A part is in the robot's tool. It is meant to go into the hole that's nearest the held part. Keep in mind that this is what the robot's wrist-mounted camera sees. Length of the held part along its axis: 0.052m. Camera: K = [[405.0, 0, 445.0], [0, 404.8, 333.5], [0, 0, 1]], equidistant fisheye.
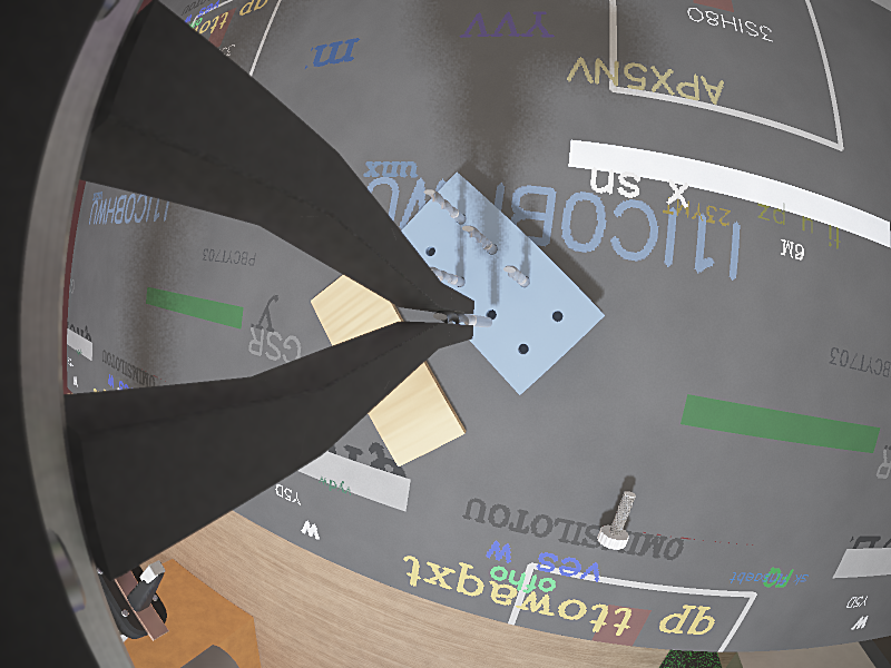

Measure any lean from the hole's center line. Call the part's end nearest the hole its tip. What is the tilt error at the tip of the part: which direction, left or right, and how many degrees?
Right, 2°
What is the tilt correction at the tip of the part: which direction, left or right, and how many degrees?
Left, 2°
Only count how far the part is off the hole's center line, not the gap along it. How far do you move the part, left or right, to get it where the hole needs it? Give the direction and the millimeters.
1.1 mm left
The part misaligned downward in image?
Yes
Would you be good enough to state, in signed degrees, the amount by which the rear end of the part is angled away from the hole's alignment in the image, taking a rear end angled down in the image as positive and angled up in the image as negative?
-2°
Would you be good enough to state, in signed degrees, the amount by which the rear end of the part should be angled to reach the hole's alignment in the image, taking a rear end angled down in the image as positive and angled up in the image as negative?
+2°
